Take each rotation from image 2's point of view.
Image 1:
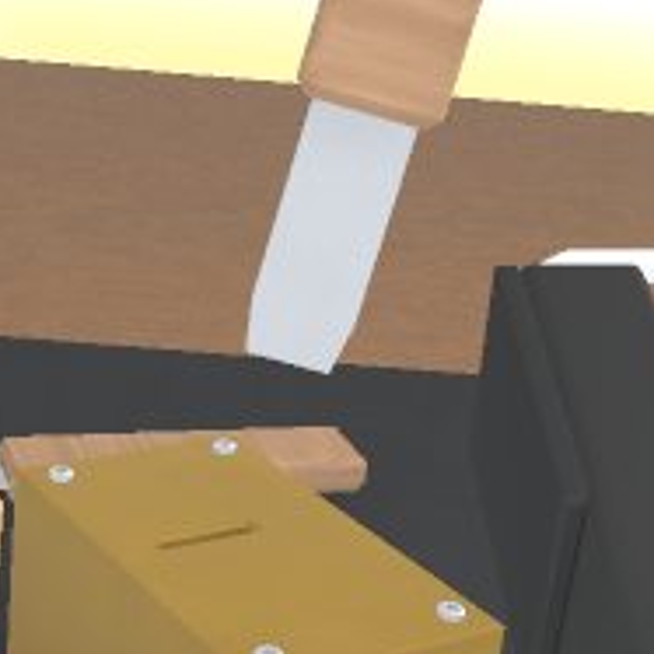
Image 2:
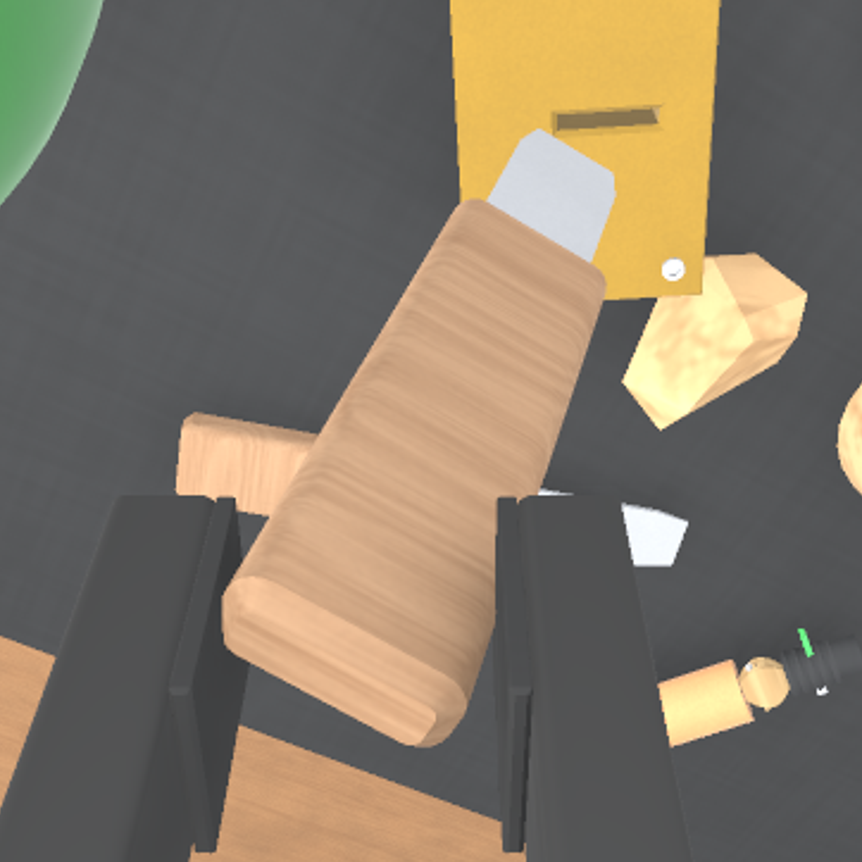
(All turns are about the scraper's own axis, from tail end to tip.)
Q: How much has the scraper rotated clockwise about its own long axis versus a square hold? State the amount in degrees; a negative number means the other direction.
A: +26
